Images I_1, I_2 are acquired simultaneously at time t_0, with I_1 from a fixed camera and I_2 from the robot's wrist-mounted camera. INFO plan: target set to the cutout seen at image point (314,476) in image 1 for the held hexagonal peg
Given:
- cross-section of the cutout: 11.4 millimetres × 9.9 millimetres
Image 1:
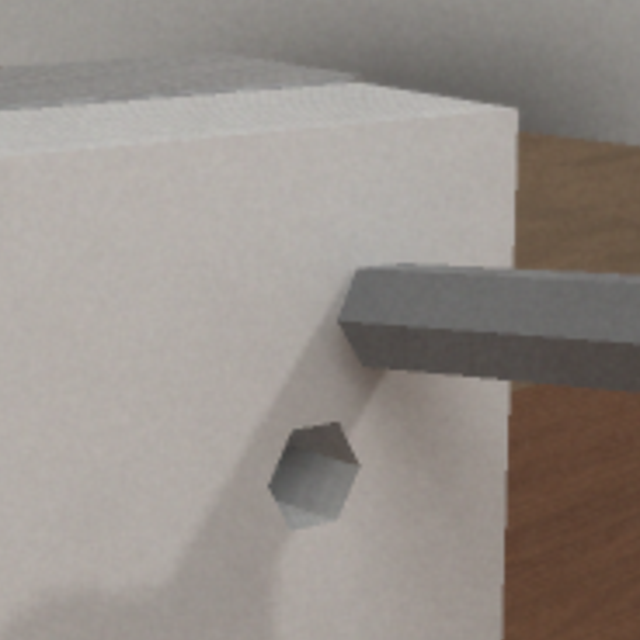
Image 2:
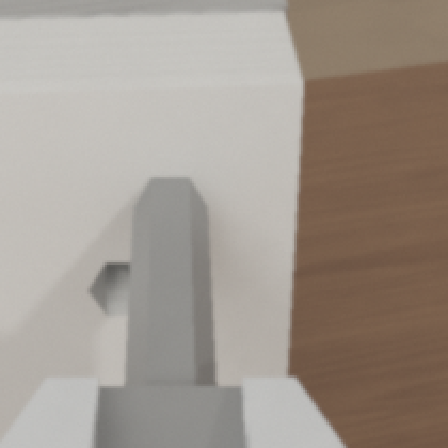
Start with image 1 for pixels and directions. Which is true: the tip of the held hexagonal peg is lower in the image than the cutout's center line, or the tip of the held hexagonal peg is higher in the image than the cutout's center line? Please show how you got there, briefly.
Tip at (378, 314), cutout at (314, 476)
Gap along the axis ≈ 0.8 mm
Pushed straight in, it lands at (372, 313)
Its miss has a component of 172.8 px up in the image
Scale that way ≈ 10.49 px/mm
Offset = 172.8 / 10.49 = 16.5 mm
=> Higher

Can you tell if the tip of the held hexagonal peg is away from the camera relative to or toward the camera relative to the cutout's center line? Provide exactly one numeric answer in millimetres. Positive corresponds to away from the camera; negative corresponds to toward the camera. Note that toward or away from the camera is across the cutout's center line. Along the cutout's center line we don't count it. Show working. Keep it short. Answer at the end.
Image 1: tip at (378, 314), cutout at (314, 476)
Image 2: tip at (170, 205), cutout at (125, 289)
Let g be the gap along the axis, d the offset away from image 1's camera, and s the offset downward in image 1
s ≈ -16.5 mm
In image 1 it looks 1.1 mm out along the axis: 0.68 g + 0.73 d + 0.03 s = 1.1
In image 2 it looks 7.3 mm across the axis (right is positive): 0.93 d - 0.36 s = 7.3
Solving: g = 0.8 mm, d = 1.5 mm
=> 1.5

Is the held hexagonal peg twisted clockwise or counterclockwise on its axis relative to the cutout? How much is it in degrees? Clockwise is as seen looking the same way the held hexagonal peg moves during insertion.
1 degree clockwise

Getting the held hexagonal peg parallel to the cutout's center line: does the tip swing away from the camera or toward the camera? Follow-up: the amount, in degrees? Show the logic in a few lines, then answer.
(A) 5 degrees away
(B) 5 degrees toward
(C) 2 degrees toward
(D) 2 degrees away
Tip at (378, 314)
30 mm back along its center line: (591, 329)
If it were straight, that would be at (605, 370)
The difference has a component of 21.9 px toward the camera
At about 7.73 px/mm, that's 21.9 / 7.73 = 2.8 mm
Its tail end leans asin(2.8 / 30) = 5° that way, so its tip points away from the camera
=> B

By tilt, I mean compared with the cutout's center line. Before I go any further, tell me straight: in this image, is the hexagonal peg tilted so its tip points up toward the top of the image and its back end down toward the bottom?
No
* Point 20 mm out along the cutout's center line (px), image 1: (459, 521)
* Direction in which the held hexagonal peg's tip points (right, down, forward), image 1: [-0.67, -0.08, 0.73]
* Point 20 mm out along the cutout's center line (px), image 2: (129, 370)
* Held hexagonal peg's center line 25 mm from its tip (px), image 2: (170, 284)
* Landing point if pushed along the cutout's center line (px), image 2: (170, 202)

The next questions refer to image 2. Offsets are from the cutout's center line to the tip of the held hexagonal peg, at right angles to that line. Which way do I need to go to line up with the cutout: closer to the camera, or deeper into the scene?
Deeper into the scene.

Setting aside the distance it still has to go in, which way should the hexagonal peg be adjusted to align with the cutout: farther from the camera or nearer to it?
Farther
